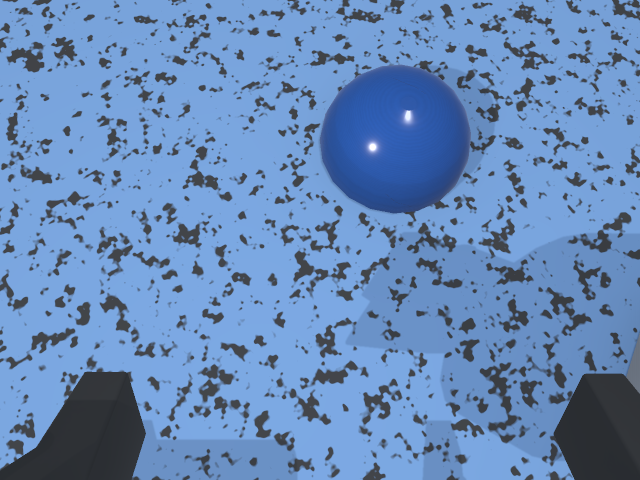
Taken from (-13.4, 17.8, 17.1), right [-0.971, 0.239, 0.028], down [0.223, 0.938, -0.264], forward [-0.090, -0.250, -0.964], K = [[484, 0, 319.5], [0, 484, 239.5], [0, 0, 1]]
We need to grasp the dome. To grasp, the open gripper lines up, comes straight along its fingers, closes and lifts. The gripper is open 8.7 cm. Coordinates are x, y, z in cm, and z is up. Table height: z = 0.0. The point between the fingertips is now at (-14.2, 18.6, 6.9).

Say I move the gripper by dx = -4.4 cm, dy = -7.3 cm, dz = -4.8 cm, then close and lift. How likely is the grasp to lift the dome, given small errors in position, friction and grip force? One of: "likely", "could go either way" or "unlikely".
unlikely

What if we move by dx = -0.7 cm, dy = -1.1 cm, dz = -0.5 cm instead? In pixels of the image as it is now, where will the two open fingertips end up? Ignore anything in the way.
(169, 344) and (565, 346)

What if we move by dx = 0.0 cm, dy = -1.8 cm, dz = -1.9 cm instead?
(153, 326) and (501, 328)

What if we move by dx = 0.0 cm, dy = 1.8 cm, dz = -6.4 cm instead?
(211, 449) and (482, 449)

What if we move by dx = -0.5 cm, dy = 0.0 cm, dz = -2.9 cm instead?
(194, 394) and (527, 395)

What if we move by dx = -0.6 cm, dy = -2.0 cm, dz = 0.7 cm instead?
(139, 296) and (574, 299)

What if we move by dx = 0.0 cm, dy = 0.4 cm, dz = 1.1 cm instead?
(119, 431) and (606, 431)

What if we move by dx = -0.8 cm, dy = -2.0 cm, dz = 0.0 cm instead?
(162, 297) and (567, 300)

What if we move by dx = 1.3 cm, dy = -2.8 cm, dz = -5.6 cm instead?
(143, 315) and (411, 317)
